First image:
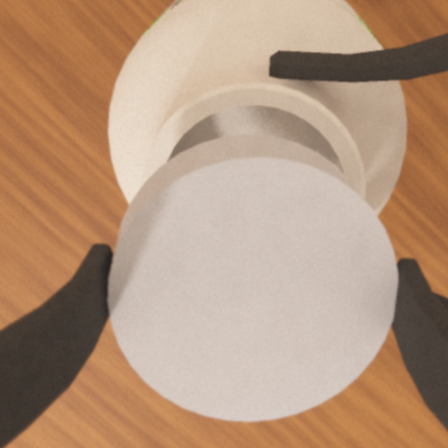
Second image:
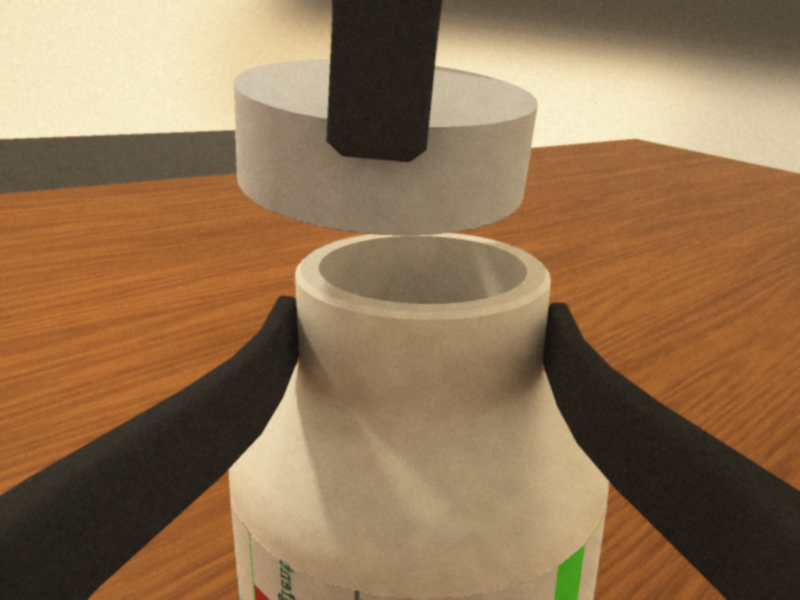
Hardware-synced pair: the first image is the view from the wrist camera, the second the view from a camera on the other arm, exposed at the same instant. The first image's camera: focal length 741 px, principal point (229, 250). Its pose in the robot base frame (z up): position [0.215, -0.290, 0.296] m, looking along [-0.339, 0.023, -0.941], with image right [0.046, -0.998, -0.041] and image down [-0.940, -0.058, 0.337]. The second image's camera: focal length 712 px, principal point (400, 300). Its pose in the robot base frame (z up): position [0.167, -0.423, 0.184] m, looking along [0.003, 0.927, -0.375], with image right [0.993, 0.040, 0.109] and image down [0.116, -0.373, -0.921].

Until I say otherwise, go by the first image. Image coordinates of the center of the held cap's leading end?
(246, 262)
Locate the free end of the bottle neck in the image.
(252, 196)
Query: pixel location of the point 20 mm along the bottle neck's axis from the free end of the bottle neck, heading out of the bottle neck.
(250, 233)
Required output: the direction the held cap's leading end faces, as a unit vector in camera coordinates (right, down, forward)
[-0.06, -0.37, 0.93]
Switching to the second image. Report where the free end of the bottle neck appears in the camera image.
(422, 265)
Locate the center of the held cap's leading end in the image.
(381, 180)
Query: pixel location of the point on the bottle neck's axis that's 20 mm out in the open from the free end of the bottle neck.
(425, 163)
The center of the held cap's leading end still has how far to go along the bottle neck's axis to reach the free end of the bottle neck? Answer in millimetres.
16.6 mm
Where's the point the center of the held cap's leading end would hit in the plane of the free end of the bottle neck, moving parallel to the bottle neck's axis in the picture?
(381, 263)
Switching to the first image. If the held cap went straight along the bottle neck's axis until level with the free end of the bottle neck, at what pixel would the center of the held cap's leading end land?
(248, 229)
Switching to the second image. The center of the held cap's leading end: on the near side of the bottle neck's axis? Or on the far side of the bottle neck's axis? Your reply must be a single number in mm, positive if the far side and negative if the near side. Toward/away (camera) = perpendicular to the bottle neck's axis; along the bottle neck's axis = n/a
0.8
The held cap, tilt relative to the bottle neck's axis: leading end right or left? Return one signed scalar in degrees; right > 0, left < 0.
-3.5
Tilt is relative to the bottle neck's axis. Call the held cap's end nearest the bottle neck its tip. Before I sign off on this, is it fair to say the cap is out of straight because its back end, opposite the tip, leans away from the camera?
No
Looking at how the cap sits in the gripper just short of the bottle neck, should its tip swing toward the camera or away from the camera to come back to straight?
Its tip should swing 6.4° toward the camera.
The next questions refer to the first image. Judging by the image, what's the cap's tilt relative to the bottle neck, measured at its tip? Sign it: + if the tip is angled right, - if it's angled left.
-6.3°
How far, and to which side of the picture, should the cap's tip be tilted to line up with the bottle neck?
6.3° to the right
